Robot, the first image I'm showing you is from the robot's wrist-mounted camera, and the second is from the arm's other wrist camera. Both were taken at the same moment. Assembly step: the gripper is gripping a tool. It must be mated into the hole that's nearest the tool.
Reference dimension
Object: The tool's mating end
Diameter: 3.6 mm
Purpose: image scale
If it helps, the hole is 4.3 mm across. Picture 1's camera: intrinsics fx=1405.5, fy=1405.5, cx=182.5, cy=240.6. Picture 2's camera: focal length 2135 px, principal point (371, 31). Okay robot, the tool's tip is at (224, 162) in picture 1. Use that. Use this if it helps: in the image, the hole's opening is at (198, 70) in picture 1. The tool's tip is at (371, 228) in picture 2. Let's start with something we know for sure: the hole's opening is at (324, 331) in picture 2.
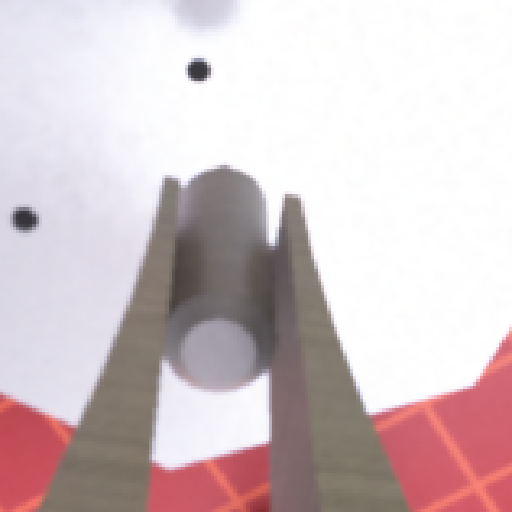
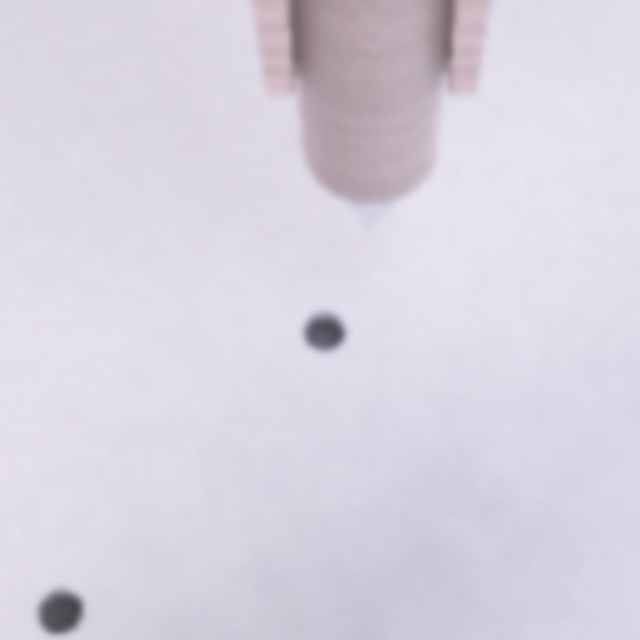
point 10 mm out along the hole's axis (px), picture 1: (195, 88)
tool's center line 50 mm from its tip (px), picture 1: (219, 338)
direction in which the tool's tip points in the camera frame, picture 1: [0.04, -0.39, 0.92]
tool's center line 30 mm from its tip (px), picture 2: (371, 51)
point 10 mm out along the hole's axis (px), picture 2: (320, 287)
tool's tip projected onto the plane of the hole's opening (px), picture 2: (376, 369)
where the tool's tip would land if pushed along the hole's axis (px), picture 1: (228, 101)
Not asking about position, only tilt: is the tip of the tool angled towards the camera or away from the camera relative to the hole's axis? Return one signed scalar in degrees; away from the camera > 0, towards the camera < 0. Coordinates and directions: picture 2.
2
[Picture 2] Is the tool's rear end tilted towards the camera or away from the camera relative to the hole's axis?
towards
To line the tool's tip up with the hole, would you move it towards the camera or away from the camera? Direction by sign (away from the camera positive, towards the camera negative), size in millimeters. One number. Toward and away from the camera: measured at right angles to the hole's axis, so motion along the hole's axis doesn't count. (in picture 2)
4.3
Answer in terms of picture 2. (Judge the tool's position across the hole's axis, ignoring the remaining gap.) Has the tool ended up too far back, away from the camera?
No
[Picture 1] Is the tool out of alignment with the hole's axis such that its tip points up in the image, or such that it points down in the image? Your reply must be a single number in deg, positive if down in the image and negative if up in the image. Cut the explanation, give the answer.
-2
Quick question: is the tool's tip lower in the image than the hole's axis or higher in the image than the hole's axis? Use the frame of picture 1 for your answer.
lower
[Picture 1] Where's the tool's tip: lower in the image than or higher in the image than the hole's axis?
lower
